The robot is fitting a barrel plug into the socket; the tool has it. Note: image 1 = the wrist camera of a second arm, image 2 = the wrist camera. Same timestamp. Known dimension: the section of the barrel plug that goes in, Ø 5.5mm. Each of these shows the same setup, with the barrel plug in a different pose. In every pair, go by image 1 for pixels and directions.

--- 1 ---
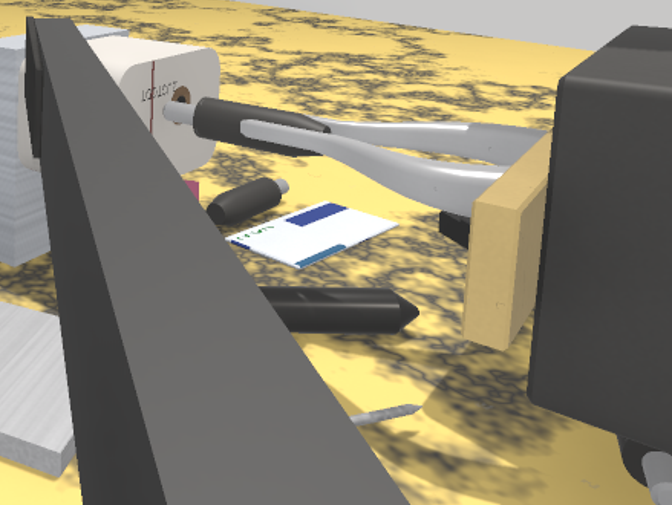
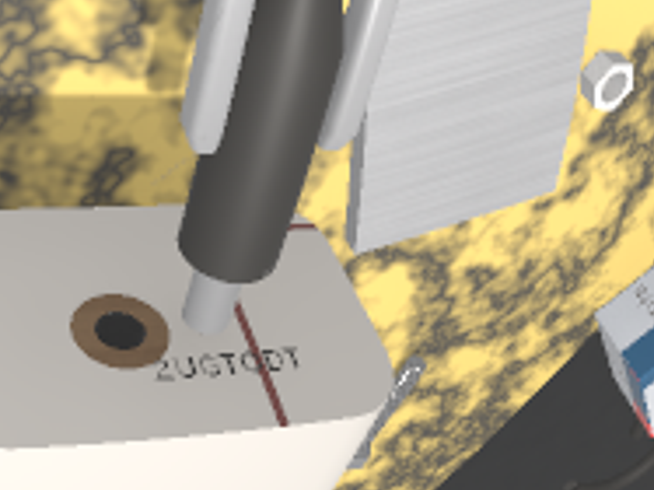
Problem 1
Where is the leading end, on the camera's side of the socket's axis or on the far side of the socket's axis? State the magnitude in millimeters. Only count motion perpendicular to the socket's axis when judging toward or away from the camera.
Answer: Camera's side, 9.2 mm
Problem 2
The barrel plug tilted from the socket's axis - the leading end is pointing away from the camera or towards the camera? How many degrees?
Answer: Towards, 1 degree

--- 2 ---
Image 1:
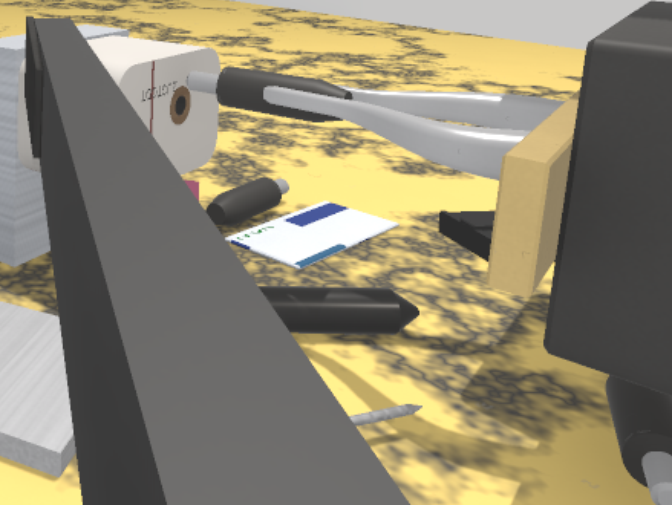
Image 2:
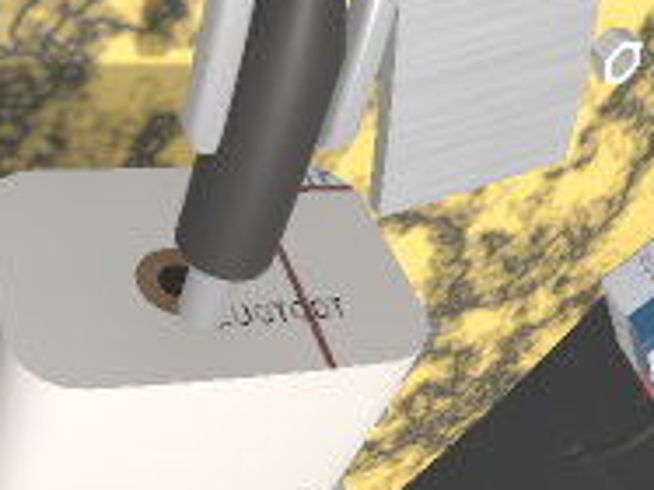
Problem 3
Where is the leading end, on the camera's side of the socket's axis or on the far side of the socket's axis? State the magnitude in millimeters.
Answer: Camera's side, 1.4 mm
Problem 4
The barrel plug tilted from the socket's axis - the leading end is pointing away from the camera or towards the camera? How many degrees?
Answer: 0 degrees

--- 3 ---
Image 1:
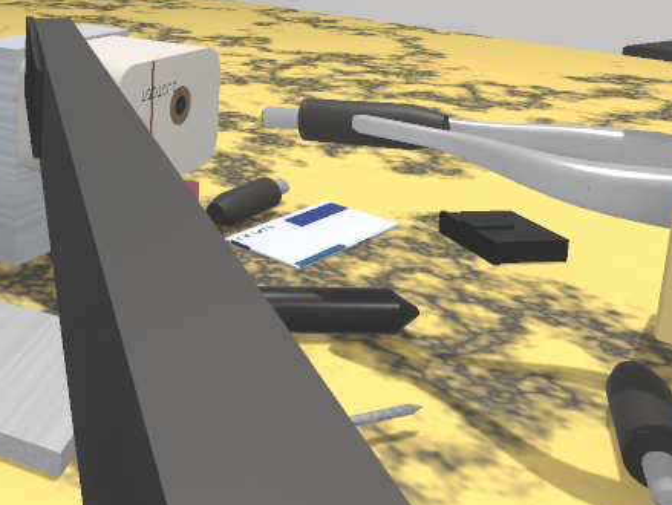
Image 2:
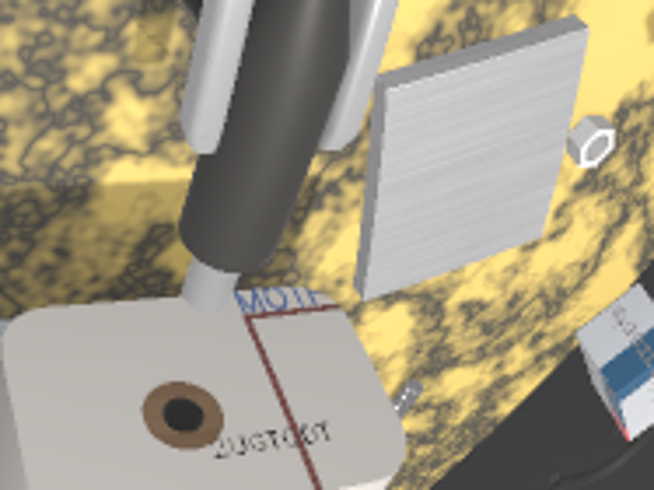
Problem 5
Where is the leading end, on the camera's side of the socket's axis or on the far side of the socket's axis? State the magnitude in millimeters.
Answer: Far side, 3.3 mm
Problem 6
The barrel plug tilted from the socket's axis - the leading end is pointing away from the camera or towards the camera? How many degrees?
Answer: 0 degrees
